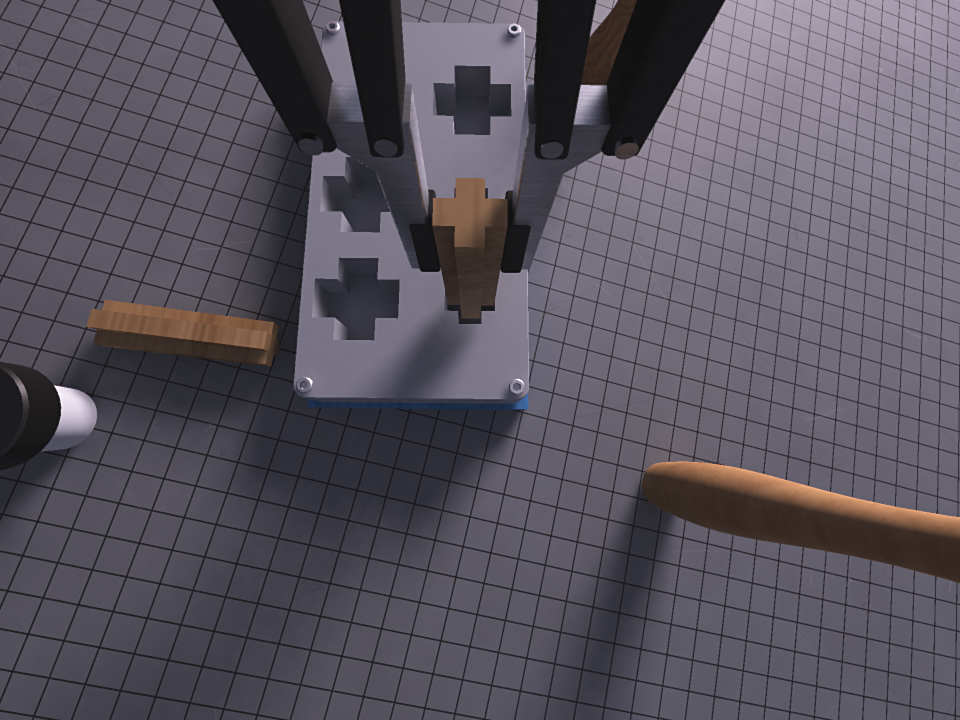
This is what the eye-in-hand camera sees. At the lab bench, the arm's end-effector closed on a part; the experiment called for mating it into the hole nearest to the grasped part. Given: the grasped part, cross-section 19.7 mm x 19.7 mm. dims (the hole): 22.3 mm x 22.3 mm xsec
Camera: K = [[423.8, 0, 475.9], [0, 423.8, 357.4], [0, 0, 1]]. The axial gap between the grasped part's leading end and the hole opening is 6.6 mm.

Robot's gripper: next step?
It's lined up and straight, so guide it straight in.
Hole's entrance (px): [469, 299]
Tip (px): [471, 296]
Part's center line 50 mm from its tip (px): [470, 246]
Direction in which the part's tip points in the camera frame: [-0.01, 0.17, 0.99]
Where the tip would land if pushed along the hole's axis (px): [471, 301]
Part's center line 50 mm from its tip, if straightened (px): [470, 246]
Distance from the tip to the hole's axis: 1.0 mm
